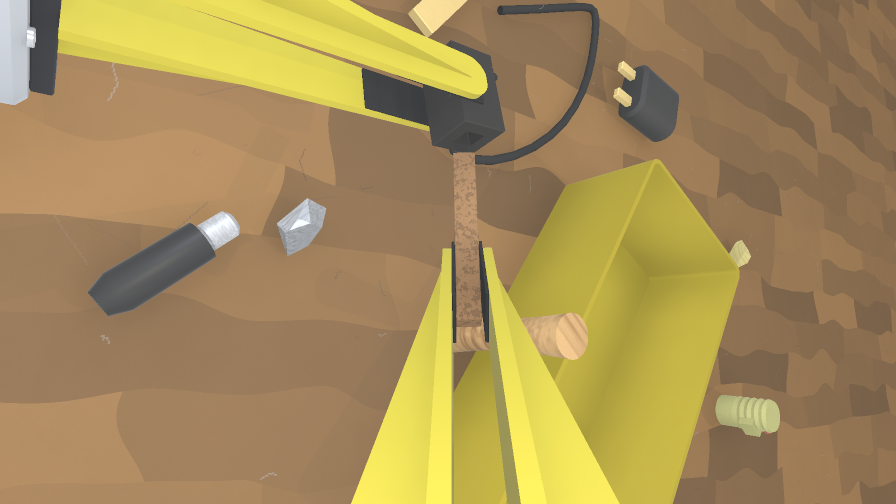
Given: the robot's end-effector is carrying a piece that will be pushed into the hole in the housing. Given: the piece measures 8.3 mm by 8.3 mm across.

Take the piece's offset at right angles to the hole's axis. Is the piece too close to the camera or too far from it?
Too far

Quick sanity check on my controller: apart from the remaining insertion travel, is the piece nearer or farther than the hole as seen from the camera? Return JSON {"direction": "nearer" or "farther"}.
{"direction": "farther"}

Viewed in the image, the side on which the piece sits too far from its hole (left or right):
Left

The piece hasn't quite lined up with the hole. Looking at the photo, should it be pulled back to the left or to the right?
It should be pulled back to the right.

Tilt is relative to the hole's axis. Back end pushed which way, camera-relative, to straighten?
Away from the camera.

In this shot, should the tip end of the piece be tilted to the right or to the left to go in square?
It should be tilted to the left.

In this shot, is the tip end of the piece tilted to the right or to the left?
It's tilted to the right.

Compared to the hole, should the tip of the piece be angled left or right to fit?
Left.
